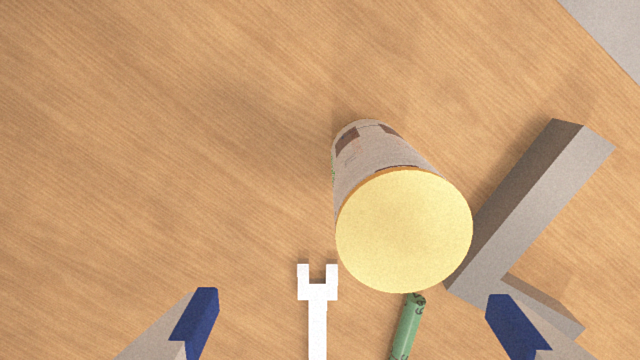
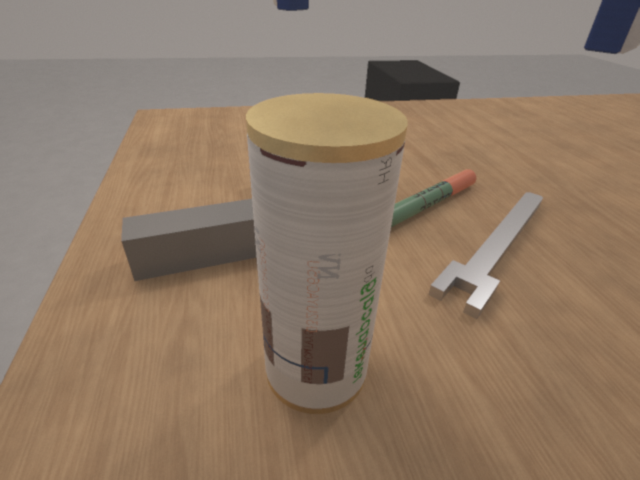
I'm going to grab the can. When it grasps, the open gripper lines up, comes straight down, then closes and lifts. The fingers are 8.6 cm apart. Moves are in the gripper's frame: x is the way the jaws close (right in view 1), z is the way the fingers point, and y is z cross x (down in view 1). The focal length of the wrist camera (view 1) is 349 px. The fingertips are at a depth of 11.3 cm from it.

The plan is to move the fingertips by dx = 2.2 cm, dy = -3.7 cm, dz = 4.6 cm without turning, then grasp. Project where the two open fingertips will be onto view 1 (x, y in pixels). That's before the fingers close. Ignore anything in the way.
(296, 156) and (504, 160)

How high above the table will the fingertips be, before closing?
11.6 cm

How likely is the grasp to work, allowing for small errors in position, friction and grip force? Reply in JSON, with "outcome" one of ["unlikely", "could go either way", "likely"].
{"outcome": "unlikely"}

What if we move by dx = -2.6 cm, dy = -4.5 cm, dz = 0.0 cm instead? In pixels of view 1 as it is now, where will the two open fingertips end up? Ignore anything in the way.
(115, 164) and (418, 170)

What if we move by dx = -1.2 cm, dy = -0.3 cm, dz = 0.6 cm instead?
(189, 278) and (443, 284)

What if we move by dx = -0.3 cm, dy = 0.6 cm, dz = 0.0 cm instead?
(212, 313) and (474, 319)
